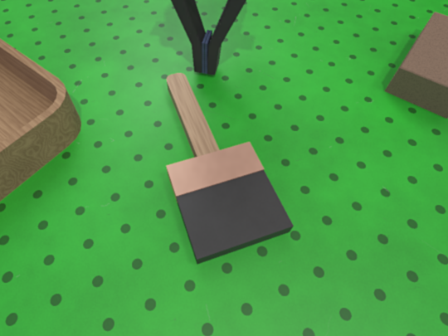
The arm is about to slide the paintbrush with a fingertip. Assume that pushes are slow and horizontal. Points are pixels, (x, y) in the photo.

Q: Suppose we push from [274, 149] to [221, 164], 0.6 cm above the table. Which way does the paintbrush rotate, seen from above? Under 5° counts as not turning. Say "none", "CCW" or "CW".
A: none
